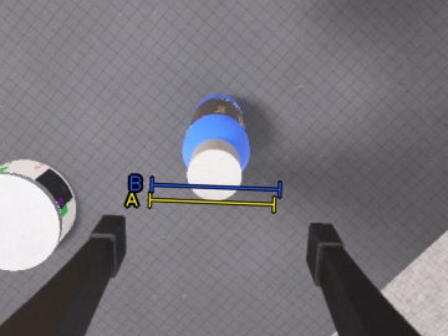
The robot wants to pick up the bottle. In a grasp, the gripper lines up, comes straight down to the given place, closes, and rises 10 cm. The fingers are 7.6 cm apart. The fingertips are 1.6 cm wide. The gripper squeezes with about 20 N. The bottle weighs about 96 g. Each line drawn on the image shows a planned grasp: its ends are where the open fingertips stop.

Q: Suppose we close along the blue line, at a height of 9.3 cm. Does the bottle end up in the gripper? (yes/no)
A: no
